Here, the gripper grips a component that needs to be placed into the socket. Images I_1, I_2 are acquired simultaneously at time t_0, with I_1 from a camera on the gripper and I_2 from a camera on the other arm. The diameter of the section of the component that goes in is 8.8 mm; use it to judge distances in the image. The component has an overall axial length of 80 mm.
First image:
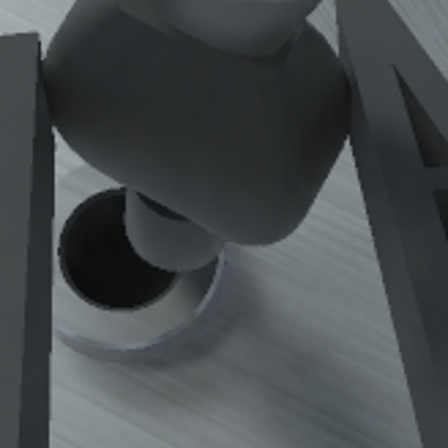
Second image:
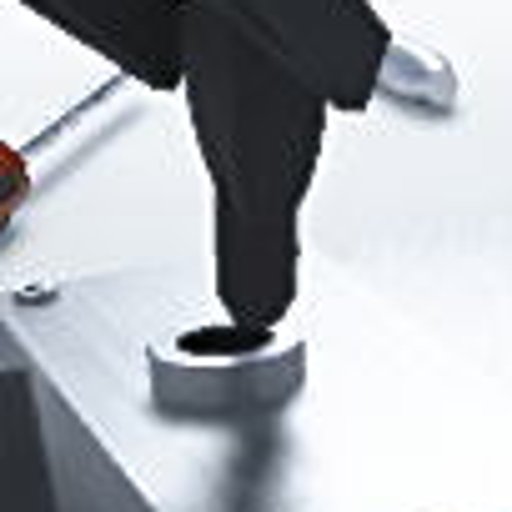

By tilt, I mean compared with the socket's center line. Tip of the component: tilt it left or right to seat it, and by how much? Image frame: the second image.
Right by 4°

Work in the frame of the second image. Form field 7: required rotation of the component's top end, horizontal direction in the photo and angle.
Left, 4°

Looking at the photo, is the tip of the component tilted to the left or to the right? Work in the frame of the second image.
To the left.

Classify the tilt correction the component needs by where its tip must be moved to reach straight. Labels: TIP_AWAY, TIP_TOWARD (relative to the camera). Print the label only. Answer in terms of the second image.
TIP_TOWARD

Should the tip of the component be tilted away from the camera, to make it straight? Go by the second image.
No

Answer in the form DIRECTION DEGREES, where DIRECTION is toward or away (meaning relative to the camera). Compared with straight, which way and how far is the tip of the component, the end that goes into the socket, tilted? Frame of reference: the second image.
away 4

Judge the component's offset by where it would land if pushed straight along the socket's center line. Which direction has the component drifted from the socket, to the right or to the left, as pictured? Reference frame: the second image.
It has drifted to the right.

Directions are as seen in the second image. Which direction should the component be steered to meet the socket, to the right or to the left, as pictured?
It should be steered to the left.

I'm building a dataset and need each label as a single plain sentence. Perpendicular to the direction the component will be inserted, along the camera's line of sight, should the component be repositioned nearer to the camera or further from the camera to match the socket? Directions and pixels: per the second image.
It should be repositioned further from the camera.
